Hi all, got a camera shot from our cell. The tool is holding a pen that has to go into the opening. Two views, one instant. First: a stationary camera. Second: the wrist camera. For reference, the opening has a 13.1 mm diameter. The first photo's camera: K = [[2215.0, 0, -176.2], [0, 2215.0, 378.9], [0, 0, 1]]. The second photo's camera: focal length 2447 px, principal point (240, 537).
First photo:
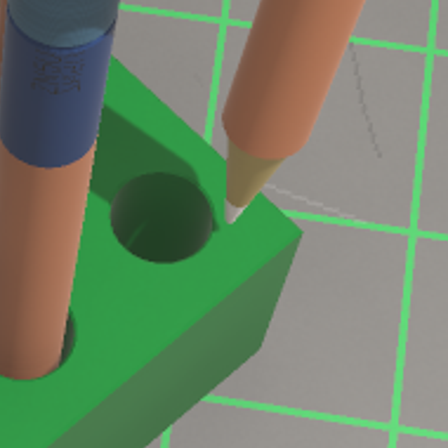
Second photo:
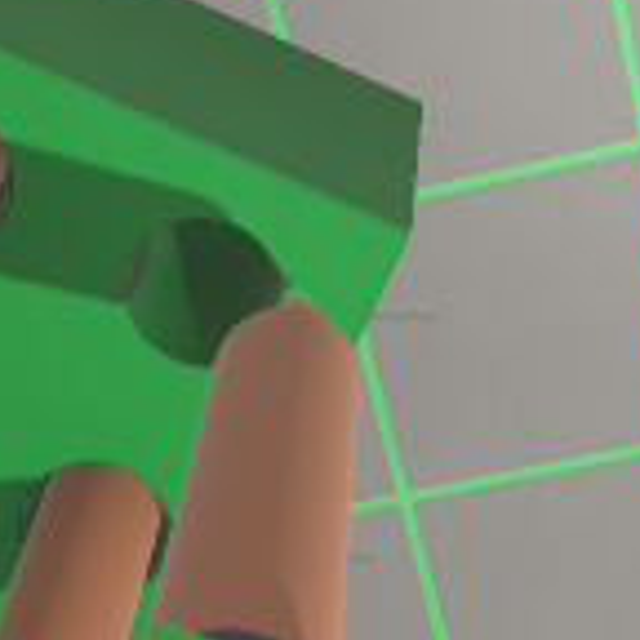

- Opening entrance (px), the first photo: (161, 215)
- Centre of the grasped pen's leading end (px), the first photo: (229, 220)
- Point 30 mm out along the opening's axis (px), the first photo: (189, 96)
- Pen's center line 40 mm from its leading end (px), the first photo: (301, 28)
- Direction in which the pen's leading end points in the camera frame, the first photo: [-0.04, 0.46, 0.88]
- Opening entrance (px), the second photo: (202, 294)
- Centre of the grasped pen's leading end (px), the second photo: (299, 297)
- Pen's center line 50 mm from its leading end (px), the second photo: (265, 507)
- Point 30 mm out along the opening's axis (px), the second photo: (158, 441)
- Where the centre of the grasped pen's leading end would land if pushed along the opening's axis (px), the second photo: (302, 282)
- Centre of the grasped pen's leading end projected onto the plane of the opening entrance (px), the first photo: (226, 232)
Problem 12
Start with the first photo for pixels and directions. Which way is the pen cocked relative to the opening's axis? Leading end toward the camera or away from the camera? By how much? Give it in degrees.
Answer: Toward, 5 deg
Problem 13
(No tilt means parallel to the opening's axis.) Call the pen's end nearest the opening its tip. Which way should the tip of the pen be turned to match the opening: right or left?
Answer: Right
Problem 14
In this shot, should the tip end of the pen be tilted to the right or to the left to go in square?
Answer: It should be tilted to the right.
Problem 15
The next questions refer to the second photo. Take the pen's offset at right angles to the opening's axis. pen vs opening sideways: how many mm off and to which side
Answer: 7.8 mm, right
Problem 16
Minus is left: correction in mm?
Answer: -7.8 mm
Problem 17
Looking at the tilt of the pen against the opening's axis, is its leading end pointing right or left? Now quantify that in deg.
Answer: 0 deg
